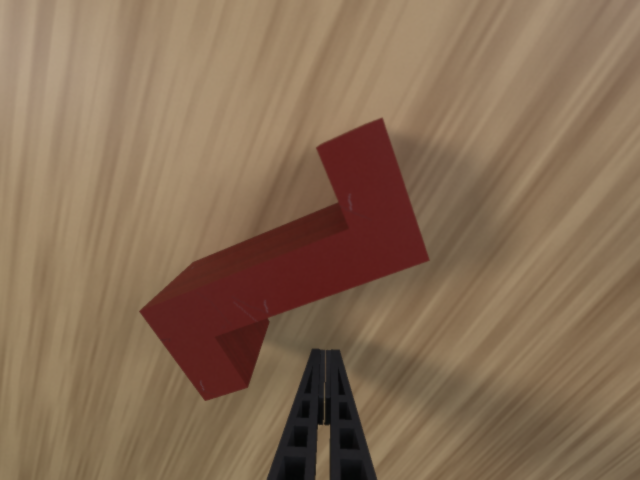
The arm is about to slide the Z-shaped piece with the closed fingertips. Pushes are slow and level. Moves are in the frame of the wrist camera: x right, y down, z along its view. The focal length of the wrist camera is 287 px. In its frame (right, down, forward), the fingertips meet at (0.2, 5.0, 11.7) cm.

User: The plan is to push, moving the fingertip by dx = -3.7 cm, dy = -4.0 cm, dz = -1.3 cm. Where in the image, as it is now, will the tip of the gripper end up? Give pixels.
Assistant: (223, 268)

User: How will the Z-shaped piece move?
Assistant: It slides, and turns clockwise by about 25° (seen from above).

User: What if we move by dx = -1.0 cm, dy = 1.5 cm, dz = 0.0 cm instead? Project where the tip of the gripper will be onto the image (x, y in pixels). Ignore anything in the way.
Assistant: (301, 399)

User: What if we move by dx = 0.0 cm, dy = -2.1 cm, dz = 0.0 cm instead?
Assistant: (325, 311)
